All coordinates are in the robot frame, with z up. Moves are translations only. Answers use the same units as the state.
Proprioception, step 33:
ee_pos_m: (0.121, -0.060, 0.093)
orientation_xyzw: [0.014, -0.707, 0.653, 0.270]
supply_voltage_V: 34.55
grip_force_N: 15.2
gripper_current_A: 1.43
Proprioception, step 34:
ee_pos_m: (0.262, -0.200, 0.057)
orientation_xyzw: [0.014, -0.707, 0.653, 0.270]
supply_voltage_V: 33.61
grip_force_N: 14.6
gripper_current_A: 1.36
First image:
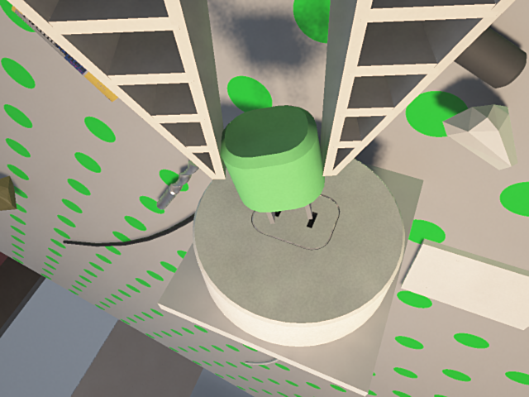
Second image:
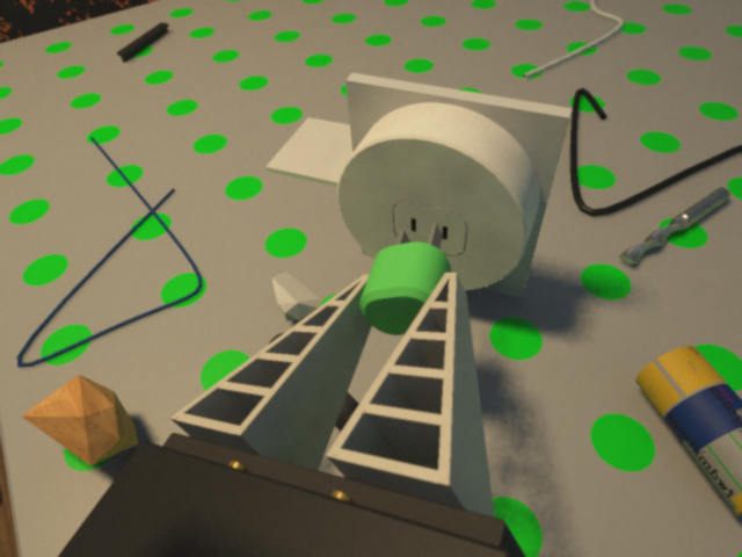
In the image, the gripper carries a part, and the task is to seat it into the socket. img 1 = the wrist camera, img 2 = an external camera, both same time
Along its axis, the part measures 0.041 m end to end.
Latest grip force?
14.6 N

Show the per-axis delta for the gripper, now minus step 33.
(0.141, -0.140, -0.036)
